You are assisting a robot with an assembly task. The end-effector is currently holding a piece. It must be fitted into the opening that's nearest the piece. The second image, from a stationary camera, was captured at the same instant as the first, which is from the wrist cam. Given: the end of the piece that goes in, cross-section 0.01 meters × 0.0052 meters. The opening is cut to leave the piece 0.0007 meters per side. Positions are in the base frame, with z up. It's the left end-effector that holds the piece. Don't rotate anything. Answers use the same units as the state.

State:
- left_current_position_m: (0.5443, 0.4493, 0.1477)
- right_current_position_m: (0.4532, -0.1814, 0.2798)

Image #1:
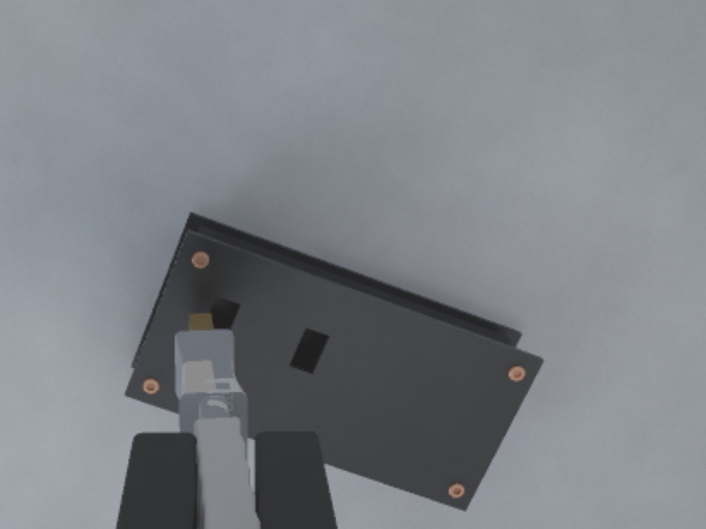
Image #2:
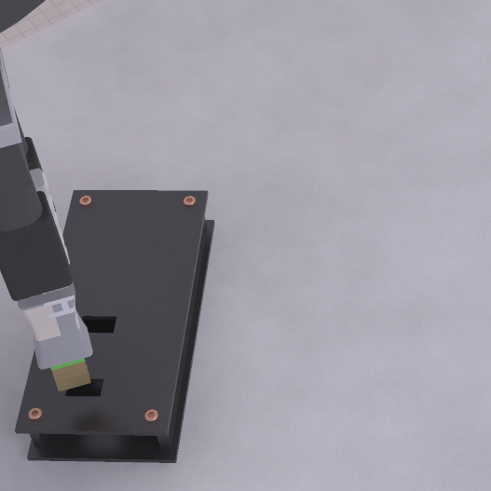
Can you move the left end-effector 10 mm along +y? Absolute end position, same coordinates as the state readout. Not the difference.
(0.5443, 0.4593, 0.1477)
